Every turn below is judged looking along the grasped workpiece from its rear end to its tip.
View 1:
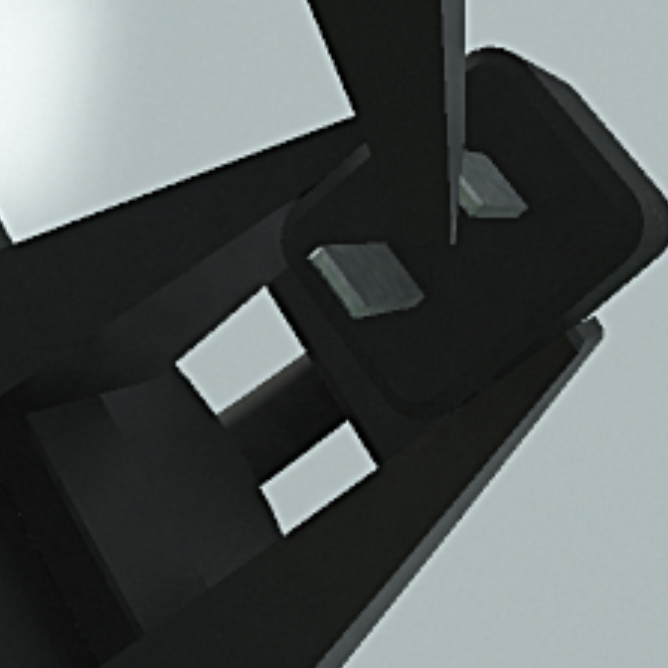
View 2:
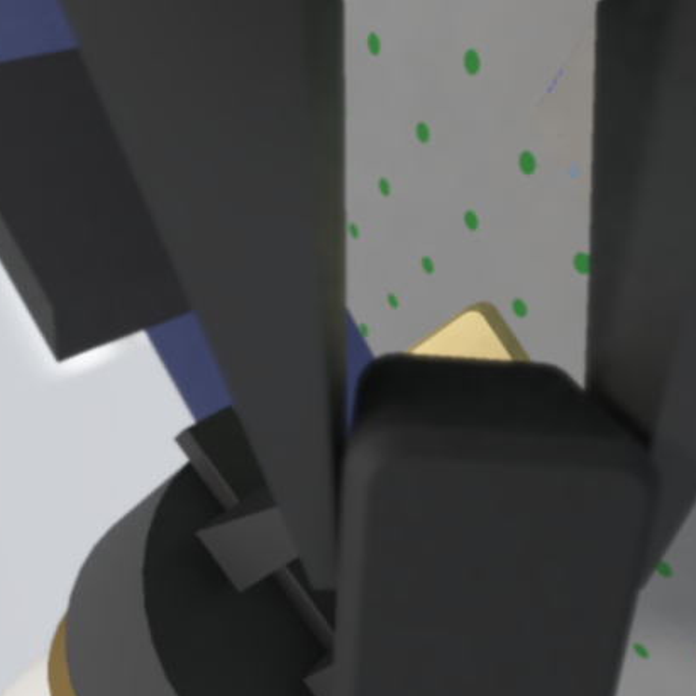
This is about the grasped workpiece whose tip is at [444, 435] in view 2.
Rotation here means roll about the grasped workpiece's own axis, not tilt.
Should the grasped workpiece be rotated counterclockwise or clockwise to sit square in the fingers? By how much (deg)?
4.2 degrees counterclockwise

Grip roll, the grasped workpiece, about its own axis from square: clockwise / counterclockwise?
clockwise
